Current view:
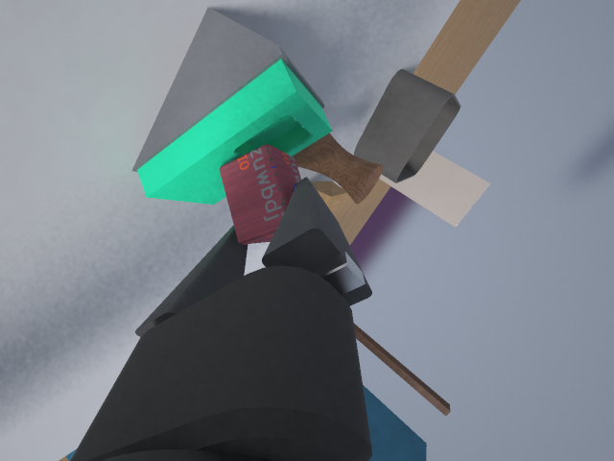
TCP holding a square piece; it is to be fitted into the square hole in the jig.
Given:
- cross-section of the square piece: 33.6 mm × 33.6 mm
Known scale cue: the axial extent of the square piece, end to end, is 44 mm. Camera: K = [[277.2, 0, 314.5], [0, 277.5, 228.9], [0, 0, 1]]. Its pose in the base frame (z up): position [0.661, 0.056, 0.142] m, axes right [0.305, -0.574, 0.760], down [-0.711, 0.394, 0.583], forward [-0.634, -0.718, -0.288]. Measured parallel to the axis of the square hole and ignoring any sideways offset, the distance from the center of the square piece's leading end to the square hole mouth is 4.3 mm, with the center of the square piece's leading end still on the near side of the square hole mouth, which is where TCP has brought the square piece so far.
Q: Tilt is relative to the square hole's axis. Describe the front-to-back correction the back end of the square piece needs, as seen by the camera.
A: Leaning toward the camera
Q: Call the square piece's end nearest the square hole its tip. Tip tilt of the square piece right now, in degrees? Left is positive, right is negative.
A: -6.9°
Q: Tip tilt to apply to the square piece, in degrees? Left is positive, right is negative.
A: +6.9°
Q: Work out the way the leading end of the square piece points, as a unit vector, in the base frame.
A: [0.53, -0.29, -0.80]
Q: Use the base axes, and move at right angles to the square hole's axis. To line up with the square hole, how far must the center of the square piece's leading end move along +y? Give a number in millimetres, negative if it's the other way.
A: -7
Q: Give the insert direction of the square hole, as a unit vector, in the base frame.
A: [0.43, -0.23, -0.87]
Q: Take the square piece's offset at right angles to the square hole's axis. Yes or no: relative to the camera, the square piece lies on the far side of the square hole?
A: Yes
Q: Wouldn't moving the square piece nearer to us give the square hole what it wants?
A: Yes
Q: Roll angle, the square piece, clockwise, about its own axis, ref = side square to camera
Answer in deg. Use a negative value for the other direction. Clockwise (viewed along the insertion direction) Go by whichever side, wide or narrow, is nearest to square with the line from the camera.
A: -27.7
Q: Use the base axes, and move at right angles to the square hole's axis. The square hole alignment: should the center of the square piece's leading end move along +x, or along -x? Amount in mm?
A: +x, 10 mm
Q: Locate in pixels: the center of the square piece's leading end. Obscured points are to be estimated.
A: [258, 162]
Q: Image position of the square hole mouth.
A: [275, 143]
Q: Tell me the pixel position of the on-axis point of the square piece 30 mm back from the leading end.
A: [272, 211]
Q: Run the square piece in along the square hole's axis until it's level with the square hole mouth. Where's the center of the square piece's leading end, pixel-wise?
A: [256, 155]
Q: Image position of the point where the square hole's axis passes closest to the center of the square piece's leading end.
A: [278, 150]
